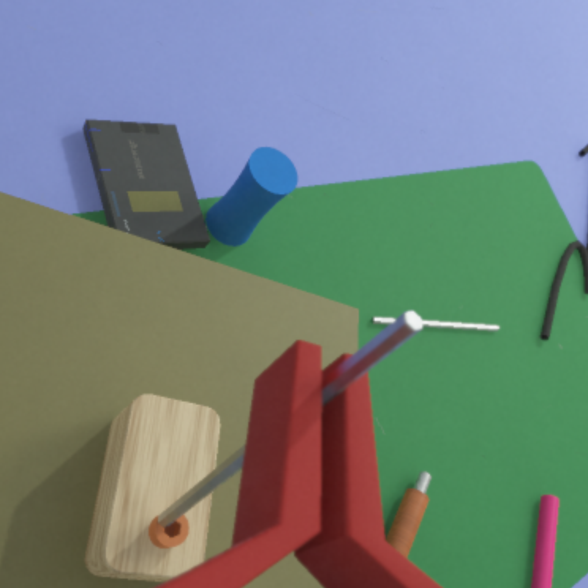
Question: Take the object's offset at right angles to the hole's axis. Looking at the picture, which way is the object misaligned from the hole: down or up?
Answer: Up

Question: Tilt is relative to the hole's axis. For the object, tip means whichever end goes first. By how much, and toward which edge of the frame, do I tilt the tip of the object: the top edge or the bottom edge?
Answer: 9° toward the top edge

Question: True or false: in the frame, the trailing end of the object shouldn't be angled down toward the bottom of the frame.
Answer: False

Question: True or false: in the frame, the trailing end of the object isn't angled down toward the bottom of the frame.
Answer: True

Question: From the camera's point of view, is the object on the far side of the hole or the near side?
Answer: The near side

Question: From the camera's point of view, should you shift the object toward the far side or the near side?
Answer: The far side

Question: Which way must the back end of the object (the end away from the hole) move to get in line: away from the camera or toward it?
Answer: Toward it

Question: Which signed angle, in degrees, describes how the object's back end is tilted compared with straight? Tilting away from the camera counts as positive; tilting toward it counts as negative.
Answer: +7°

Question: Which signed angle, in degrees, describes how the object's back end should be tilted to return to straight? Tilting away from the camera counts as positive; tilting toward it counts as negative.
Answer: -7°
